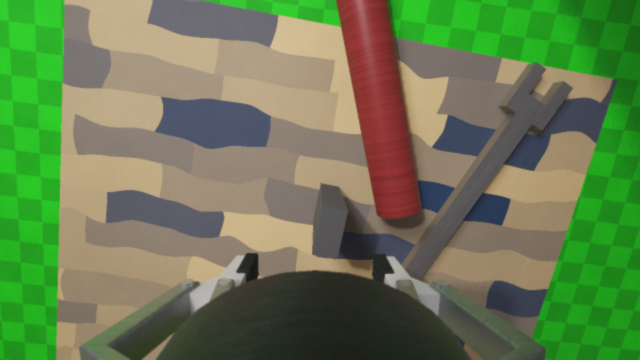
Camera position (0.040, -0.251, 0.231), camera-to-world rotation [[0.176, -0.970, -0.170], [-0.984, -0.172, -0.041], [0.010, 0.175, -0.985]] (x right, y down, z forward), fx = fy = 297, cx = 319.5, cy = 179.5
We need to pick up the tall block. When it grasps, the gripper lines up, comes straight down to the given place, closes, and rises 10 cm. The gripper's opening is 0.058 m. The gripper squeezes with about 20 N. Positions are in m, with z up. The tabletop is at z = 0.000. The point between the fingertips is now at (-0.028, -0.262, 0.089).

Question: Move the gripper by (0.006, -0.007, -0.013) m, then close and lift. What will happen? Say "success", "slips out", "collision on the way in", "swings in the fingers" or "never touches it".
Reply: never touches it
